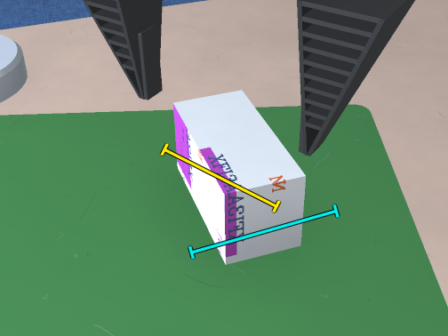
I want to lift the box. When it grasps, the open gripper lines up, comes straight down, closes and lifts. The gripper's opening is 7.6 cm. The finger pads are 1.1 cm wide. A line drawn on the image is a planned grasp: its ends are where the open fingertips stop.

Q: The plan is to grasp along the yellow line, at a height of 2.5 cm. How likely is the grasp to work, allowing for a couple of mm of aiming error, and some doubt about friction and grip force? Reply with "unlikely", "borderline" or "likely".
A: unlikely
